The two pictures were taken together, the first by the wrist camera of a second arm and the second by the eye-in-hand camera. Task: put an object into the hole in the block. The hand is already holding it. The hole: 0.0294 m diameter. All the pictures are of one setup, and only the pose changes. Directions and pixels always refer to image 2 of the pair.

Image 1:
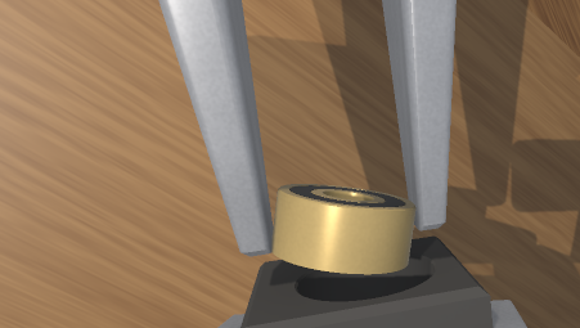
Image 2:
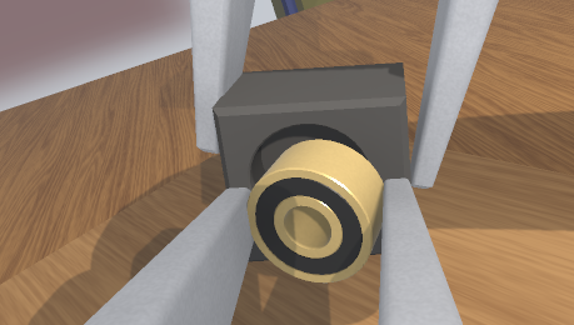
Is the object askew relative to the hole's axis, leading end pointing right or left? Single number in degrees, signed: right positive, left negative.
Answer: 14
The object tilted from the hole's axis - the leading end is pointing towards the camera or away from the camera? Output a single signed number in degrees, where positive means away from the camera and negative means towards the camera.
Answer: -5
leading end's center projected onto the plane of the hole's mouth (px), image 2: (330, 183)

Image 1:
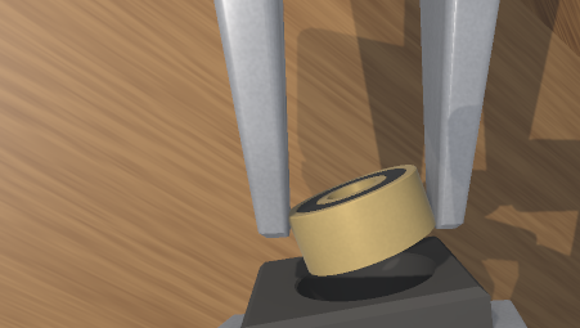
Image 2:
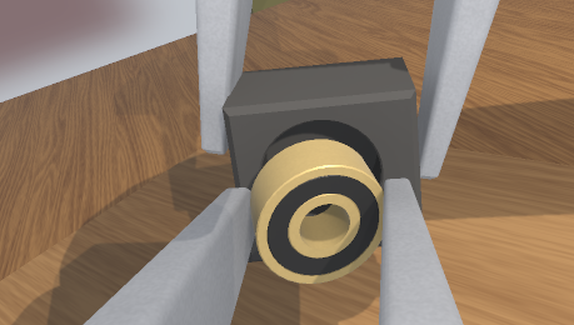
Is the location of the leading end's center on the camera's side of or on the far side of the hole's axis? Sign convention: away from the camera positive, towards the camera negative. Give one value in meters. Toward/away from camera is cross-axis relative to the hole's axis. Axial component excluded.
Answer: 0.0016
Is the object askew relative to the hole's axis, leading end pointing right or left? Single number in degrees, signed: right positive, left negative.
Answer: -14
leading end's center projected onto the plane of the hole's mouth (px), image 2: (313, 182)
